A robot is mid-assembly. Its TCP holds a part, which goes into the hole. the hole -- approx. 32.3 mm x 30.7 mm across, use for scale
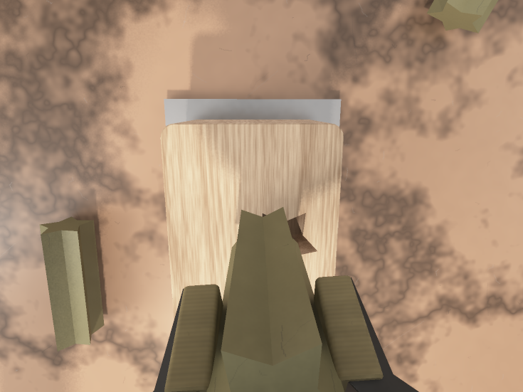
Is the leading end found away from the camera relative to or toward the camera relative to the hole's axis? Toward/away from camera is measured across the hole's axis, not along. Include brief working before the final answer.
Leading end at x=264, y=235, hole at x=283, y=241
Gap along the axis ≈ 8.8 mm
Pushed straight in, it lands at x=263, y=227
Its miss has a component of 16.7 px toward the camera
Scale that way ≈ 2.03 px/mm
Offset = 16.7 / 2.03 = 8.2 mm
Answer: toward
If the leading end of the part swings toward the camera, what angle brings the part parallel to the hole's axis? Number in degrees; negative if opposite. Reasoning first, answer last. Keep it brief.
Leading end at x=264, y=235
50 mm back along its center line: x=269, y=311
If it were straight, that would be at x=270, y=311
The difference has a component of 0.1 px toward the camera
At about 3.29 px/mm, that's 0.1 / 3.29 = 0.0 mm
Its rear end leans asin(0.0 / 50) = 0° that way
Answer: 0
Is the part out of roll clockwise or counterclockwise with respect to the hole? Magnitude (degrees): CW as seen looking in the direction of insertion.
counterclockwise, 4 deg
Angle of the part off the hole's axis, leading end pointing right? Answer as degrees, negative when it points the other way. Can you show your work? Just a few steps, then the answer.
Leading end at x=264, y=235
50 mm back along its center line: x=269, y=311
If it were straight, that would be at x=270, y=311
The difference has a component of 0.8 px left
At about 3.76 px/mm, that's 0.8 / 3.76 = 0.2 mm
Its rear end leans asin(0.2 / 50) = 0° that way
Answer: 0
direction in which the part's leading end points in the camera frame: [-0.02, -0.22, 0.97]
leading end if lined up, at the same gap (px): x=285, y=249
